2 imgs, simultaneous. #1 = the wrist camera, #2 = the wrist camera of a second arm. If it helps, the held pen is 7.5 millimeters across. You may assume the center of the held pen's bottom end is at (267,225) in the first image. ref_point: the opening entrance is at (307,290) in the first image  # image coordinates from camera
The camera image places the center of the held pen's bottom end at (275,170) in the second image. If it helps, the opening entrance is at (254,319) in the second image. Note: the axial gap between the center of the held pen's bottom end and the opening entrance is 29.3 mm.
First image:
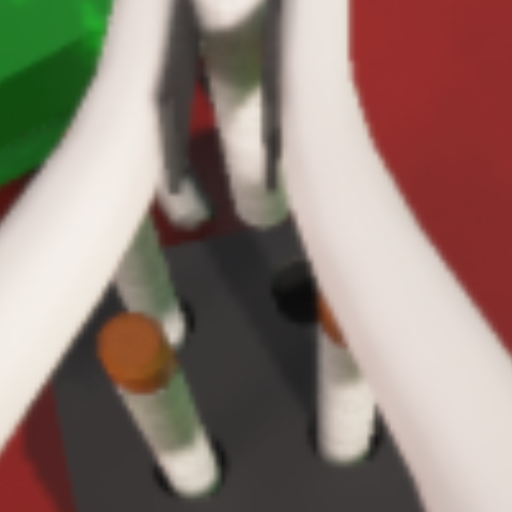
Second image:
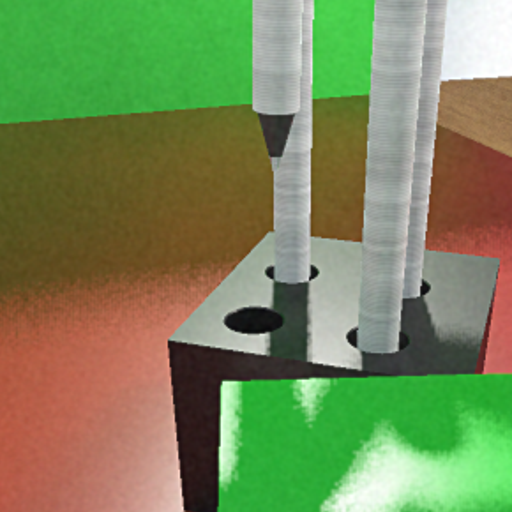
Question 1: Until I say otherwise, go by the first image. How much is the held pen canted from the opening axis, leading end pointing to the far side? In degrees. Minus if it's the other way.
0
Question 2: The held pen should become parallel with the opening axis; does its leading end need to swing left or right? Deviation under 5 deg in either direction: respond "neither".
neither
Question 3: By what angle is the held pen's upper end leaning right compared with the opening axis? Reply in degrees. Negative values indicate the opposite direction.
-1
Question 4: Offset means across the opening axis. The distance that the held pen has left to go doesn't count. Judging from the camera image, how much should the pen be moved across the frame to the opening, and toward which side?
5.2 mm toward the right
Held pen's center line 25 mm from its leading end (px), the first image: (256,157)
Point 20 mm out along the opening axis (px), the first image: (306,249)
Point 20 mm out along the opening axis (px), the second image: (251,218)
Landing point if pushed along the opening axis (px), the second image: (277,327)
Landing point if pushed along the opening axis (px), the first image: (273,288)
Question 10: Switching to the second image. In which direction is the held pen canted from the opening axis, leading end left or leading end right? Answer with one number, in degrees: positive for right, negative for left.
-1
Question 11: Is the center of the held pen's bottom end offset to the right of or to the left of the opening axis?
Right
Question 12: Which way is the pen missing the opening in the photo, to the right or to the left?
It's missing it to the right.
